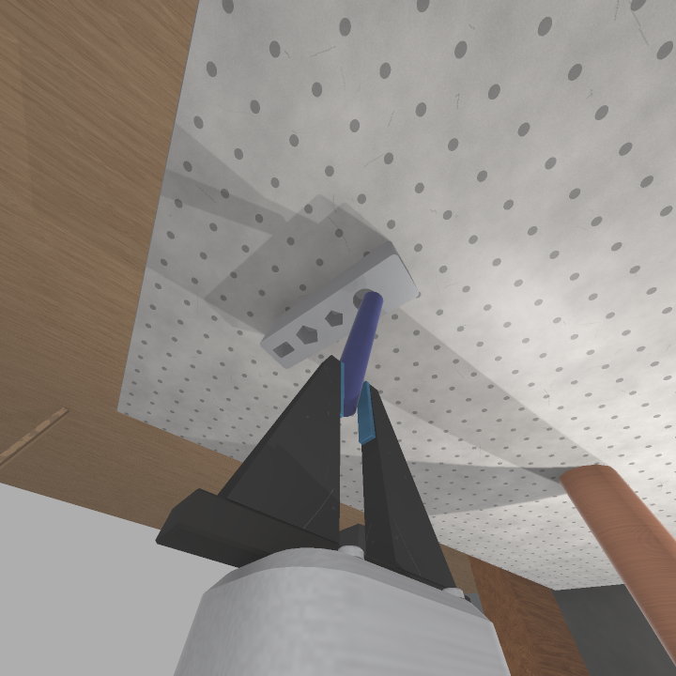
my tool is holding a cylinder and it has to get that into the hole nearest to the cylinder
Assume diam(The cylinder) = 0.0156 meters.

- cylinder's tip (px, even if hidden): (373, 299)
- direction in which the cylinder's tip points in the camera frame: [0.27, -0.66, 0.70]
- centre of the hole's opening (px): (365, 300)

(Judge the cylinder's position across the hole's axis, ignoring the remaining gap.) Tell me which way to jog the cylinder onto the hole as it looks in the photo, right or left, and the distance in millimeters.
Left, 6 millimeters

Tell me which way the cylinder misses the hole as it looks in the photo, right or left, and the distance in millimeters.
Right, 6 millimeters
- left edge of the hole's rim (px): (352, 301)
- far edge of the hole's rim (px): (365, 311)

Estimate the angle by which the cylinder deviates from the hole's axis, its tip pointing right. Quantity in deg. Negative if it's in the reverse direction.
12

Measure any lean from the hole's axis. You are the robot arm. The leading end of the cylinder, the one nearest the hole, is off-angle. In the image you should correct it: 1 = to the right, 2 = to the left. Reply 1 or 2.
2
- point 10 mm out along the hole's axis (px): (365, 305)

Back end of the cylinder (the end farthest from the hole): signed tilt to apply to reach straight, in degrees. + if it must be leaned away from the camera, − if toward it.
-8°

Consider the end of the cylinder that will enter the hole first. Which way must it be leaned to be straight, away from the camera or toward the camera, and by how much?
Away from the camera, 8°
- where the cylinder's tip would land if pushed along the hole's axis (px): (372, 293)

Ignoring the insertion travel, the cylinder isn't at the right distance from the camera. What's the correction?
Move it farther from the camera.
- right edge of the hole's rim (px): (377, 299)
